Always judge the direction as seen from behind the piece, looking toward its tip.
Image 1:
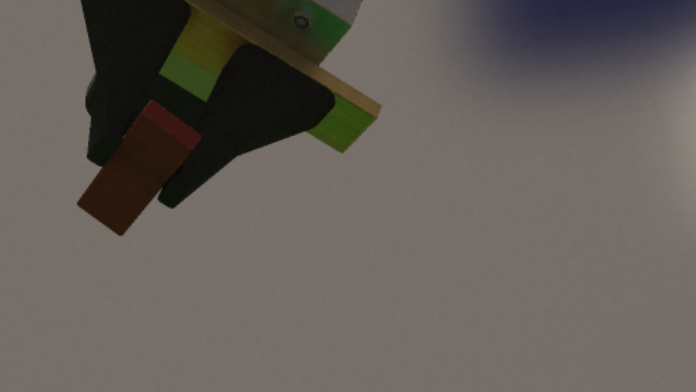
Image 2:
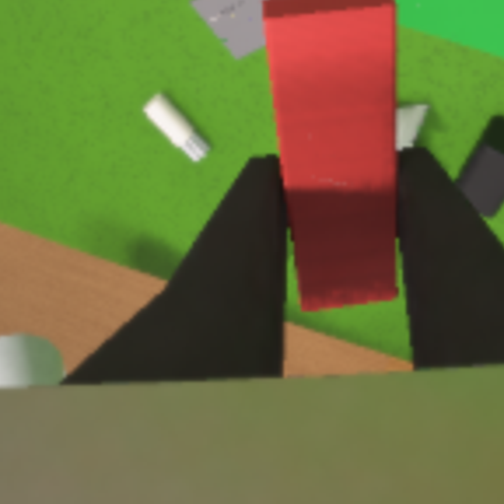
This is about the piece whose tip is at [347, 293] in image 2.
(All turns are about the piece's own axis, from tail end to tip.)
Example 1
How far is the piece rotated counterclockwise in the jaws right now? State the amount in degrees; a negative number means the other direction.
6
